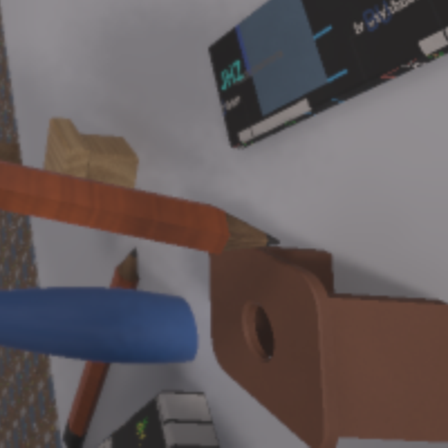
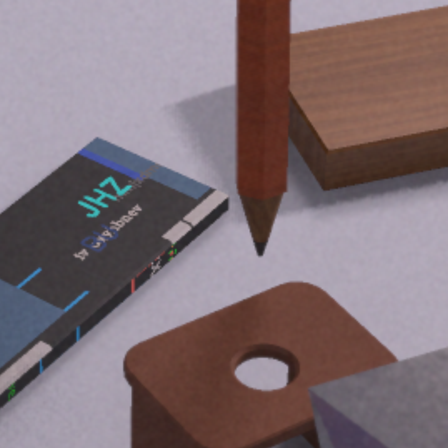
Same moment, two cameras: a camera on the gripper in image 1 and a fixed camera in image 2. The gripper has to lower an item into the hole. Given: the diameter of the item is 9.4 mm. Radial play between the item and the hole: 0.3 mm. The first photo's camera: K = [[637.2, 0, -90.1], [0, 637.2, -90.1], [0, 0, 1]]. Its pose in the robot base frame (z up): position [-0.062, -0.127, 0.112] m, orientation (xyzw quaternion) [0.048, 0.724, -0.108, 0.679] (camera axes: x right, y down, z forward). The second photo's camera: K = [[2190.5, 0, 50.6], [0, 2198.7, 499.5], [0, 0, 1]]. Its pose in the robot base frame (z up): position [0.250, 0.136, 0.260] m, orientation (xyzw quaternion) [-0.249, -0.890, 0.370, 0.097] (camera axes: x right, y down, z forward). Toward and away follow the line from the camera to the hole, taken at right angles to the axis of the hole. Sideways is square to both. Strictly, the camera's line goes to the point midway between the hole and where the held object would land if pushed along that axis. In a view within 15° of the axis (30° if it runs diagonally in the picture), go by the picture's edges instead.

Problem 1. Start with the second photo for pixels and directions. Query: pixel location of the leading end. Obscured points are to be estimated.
(260, 255)
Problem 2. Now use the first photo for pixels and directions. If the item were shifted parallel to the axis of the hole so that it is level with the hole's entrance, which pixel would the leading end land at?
(293, 243)
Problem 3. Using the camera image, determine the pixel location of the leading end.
(278, 242)
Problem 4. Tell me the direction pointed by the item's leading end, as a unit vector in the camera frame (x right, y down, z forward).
[0.97, 0.23, 0.06]
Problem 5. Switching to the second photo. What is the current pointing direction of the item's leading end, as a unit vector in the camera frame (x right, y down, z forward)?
[0.05, 0.79, 0.61]
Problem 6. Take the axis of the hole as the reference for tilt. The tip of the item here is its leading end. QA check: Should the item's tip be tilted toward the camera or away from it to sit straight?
The tip should be tilted 7° away from the camera.
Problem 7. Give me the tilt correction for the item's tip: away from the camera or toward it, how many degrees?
Away from the camera, 7°
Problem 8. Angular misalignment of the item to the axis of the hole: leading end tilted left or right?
Right
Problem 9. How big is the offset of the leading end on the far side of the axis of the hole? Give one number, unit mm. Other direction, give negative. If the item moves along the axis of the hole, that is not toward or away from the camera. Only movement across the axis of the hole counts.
24.7
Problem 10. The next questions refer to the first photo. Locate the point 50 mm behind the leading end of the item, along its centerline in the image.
(38, 192)
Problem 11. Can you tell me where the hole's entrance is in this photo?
(257, 330)
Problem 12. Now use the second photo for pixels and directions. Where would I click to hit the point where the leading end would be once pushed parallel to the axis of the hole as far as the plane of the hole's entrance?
(259, 269)
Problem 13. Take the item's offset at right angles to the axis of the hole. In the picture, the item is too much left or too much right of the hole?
Too much left
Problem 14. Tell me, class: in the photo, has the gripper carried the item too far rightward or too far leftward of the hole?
It has carried it too far leftward.
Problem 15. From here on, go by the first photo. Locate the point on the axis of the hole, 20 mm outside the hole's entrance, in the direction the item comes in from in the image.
(166, 325)
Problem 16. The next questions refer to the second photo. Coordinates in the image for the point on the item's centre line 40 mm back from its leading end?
(262, 37)
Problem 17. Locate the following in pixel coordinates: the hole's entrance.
(265, 366)
